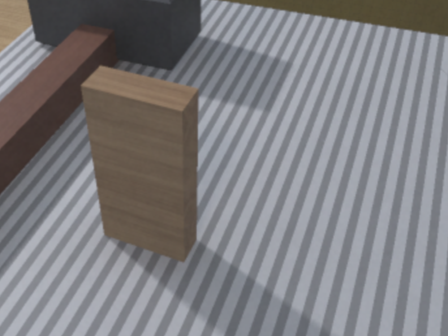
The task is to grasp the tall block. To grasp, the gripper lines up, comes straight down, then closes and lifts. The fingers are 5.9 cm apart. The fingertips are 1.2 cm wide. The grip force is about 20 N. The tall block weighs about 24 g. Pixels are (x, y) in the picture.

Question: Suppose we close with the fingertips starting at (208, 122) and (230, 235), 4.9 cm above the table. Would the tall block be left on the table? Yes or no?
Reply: Yes
